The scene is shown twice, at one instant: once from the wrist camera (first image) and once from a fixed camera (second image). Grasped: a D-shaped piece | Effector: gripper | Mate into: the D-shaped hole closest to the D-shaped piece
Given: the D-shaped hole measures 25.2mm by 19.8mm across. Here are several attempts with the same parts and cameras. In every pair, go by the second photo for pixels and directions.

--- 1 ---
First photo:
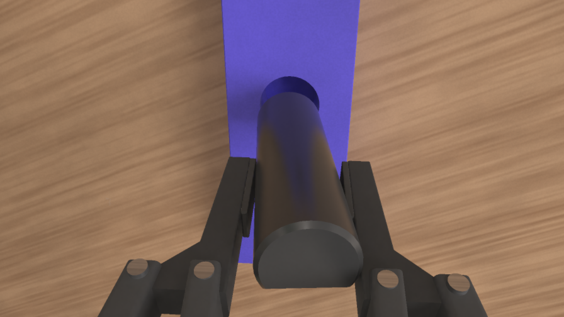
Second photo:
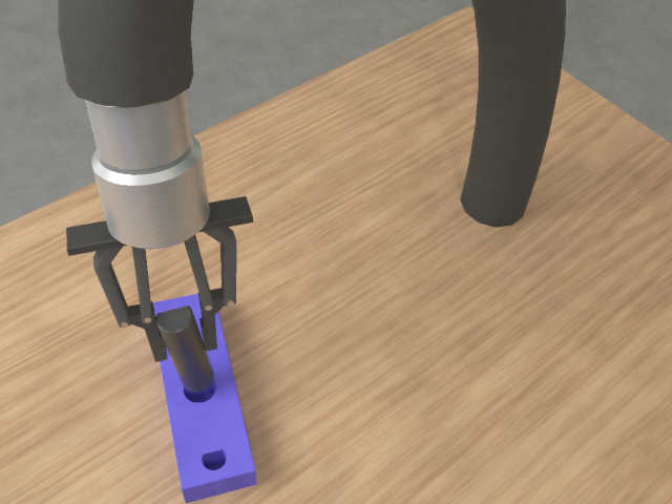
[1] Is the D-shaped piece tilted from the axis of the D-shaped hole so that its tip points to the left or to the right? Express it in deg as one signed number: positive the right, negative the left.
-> 5
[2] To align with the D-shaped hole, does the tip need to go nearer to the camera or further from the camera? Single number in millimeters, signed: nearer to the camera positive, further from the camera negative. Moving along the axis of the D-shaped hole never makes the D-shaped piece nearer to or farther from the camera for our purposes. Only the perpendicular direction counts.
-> 3
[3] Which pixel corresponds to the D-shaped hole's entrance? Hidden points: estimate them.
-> [199, 387]

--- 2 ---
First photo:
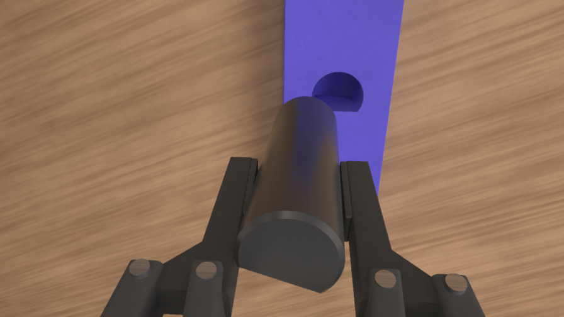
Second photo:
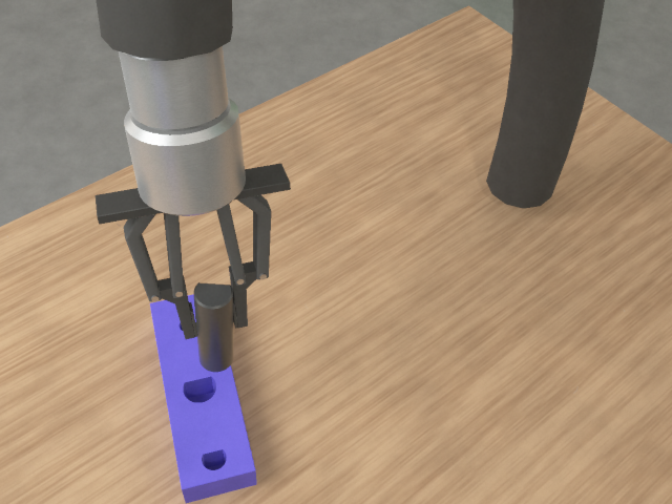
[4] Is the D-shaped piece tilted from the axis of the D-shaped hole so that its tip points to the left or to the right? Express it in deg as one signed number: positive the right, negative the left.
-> -3
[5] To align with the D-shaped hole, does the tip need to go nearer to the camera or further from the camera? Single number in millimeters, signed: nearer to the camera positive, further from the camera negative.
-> 0
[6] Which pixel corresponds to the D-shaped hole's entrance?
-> [199, 387]

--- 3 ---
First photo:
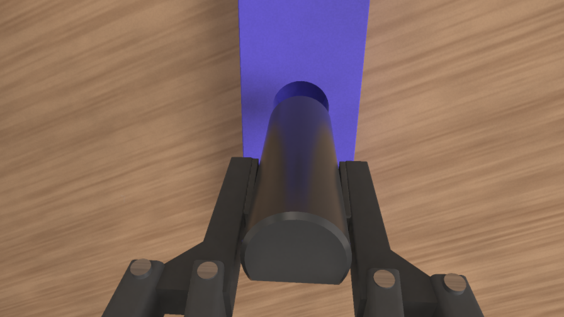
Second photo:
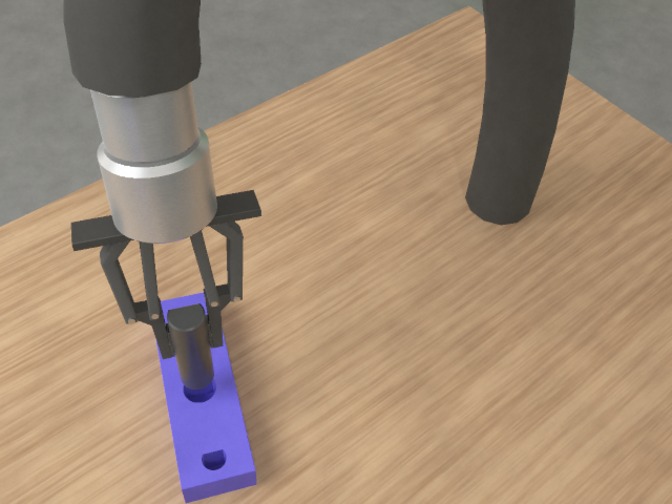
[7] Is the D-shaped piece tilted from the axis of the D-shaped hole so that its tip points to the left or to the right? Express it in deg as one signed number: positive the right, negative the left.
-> 0
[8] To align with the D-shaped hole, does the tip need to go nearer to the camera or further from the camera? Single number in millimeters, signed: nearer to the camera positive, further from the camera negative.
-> 0
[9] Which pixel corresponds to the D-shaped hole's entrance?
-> [199, 387]

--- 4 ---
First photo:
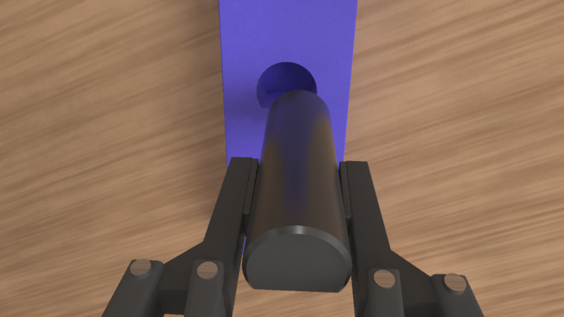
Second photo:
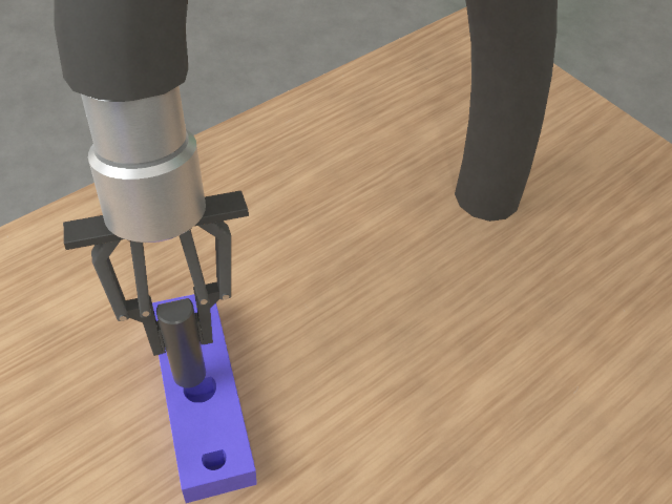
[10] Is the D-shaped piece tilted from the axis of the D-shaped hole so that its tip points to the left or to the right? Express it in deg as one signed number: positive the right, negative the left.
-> 1
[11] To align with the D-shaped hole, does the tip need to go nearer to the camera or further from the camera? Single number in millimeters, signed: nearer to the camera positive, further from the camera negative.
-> 8
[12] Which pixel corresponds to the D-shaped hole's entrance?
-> [199, 387]

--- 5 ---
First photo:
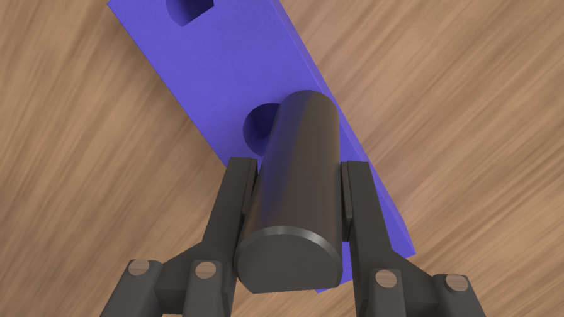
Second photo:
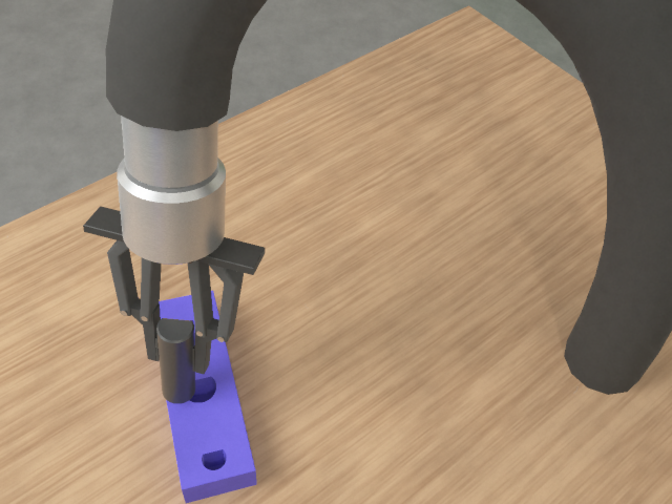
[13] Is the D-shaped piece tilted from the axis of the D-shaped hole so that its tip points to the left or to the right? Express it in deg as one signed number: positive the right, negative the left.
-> -5
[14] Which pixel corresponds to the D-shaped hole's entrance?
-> [199, 387]
